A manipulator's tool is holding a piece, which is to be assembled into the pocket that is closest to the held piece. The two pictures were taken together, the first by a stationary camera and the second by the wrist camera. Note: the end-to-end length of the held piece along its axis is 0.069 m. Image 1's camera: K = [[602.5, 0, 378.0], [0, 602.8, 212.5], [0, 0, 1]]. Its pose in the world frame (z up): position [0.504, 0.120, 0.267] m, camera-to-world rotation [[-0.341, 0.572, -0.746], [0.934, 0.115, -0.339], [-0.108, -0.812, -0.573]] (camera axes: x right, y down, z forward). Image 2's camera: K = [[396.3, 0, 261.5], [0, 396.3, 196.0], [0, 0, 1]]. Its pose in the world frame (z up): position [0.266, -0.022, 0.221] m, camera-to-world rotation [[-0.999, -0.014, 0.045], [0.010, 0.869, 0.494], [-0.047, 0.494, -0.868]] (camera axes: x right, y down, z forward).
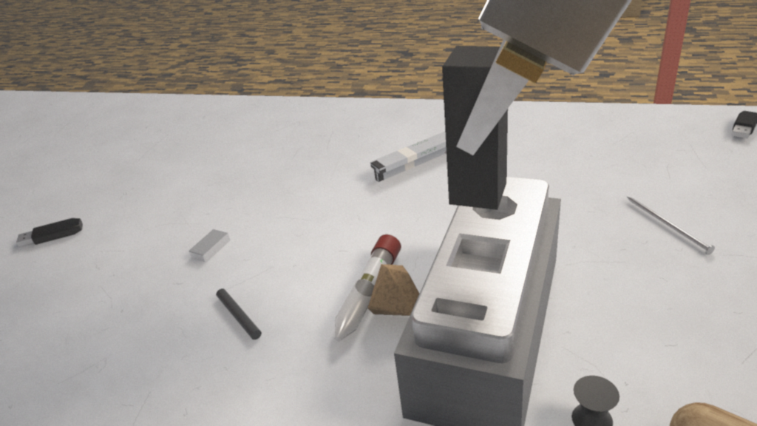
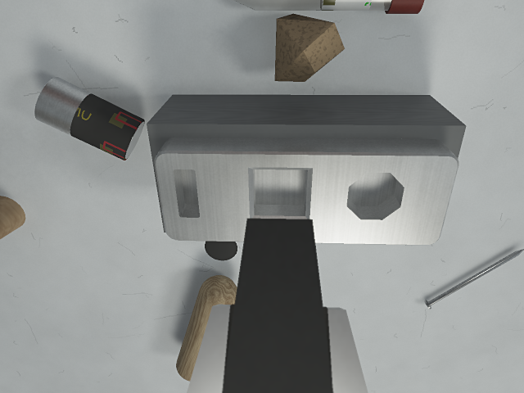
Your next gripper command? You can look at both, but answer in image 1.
It's lined up and straight, so slide it straight in.

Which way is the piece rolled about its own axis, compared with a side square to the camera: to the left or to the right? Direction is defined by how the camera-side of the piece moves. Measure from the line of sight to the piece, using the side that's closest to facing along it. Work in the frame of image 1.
left
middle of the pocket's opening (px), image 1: x=478, y=252
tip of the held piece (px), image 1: x=478, y=194
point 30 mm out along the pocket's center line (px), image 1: x=478, y=204
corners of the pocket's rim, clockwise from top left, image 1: x=461, y=235, x=506, y=241, x=497, y=270, x=450, y=264
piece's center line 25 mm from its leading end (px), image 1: x=477, y=148
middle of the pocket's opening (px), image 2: x=279, y=195
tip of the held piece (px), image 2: x=279, y=244
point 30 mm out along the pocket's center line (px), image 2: x=279, y=234
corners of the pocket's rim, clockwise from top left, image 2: x=252, y=171, x=307, y=172, x=305, y=218, x=253, y=217
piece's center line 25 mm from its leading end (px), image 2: x=278, y=292
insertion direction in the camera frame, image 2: [0.05, -0.49, 0.87]
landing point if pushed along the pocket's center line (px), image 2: x=280, y=195
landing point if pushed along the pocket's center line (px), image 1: x=479, y=252

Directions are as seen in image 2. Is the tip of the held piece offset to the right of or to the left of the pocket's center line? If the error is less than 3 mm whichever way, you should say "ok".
ok
